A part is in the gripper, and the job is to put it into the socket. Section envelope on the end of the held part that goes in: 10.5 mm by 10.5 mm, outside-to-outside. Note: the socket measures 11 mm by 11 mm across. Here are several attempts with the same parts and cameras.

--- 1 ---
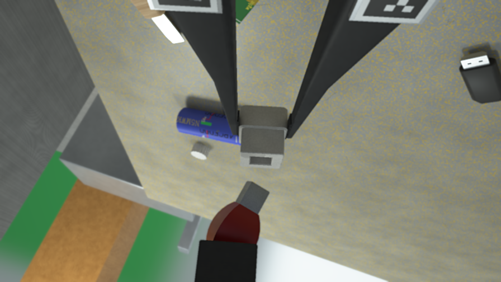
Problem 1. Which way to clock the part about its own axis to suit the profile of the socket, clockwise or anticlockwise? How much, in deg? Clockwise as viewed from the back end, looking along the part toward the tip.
Anticlockwise, 17°
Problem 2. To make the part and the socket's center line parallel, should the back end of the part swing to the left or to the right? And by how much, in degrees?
Right, 26°
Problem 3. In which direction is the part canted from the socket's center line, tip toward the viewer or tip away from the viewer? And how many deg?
Toward, 10°
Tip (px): (258, 186)
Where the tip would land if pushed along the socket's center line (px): (259, 161)

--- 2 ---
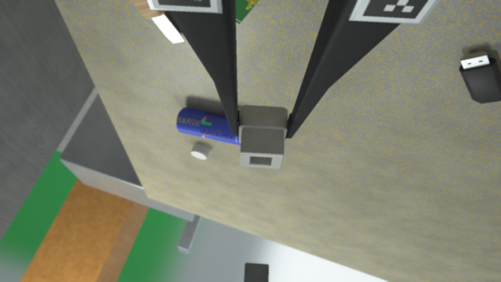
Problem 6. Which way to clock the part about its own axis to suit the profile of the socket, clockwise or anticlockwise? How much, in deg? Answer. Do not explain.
0°
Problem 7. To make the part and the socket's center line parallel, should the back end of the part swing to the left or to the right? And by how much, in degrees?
0°
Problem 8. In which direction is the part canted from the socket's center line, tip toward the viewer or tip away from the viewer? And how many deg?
0°
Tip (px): (256, 264)
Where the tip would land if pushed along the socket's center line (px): (261, 161)

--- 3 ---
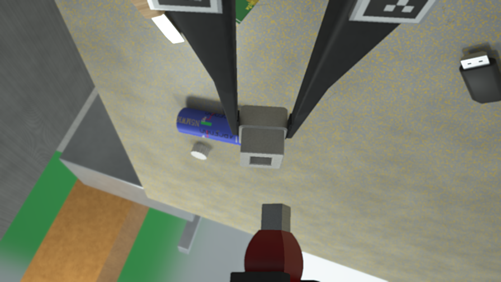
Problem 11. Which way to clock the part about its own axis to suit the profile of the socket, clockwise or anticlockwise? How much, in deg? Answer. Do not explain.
Clockwise, 29°
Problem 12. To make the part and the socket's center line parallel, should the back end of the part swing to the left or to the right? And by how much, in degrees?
0°
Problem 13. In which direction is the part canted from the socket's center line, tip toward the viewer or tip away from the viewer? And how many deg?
Toward, 4°
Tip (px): (276, 205)
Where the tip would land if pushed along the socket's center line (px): (277, 162)

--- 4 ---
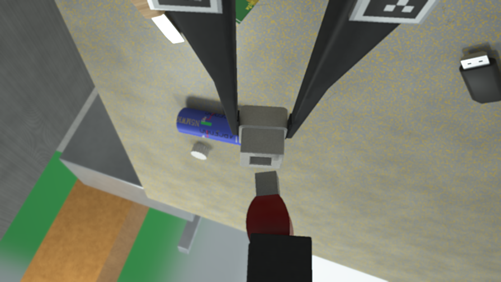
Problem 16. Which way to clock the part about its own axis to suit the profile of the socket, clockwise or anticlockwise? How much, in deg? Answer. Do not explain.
Clockwise, 12°
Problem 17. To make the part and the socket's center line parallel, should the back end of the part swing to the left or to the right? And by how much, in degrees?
Left, 6°
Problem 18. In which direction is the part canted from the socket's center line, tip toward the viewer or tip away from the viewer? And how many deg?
Away, 2°
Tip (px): (266, 175)
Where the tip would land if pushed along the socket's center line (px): (267, 161)

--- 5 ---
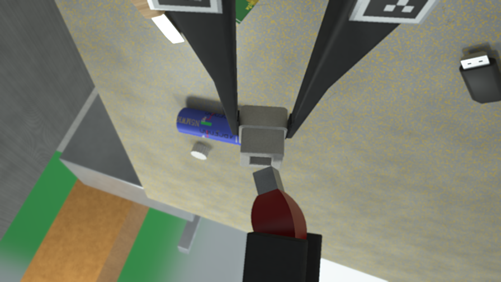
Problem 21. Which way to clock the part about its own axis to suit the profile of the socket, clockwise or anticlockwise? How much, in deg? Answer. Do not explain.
Clockwise, 25°
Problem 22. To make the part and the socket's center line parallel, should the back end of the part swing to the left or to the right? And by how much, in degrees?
Left, 17°
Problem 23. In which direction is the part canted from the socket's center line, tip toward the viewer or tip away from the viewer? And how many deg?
0°
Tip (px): (265, 171)
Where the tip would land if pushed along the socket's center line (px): (265, 161)

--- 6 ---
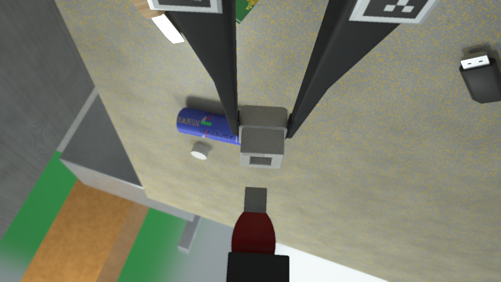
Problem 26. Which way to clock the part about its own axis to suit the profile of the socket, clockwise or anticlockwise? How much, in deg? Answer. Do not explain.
Clockwise, 1°
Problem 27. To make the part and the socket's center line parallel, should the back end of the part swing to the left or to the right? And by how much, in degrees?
0°
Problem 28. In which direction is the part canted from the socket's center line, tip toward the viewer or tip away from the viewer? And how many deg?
Toward, 2°
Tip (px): (255, 189)
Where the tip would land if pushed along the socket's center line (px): (257, 160)

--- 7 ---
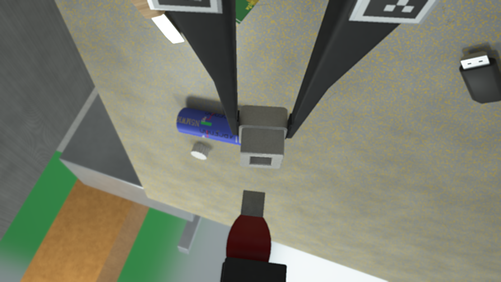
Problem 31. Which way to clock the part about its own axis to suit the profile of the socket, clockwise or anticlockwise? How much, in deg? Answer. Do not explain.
0°
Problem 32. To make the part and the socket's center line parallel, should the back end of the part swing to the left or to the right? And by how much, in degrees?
Right, 3°
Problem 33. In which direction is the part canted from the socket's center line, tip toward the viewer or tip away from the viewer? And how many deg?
0°
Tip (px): (253, 193)
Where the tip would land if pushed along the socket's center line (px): (255, 160)

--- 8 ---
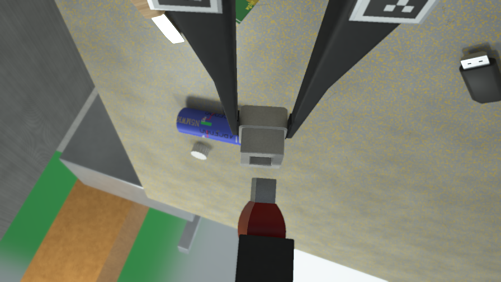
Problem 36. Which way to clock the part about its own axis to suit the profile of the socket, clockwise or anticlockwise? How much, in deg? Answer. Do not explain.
Anticlockwise, 12°
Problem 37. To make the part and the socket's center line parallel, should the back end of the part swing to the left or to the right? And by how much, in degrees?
Right, 1°
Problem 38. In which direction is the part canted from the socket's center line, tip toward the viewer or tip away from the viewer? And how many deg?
Toward, 16°
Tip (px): (263, 178)
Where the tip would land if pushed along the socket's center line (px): (264, 165)
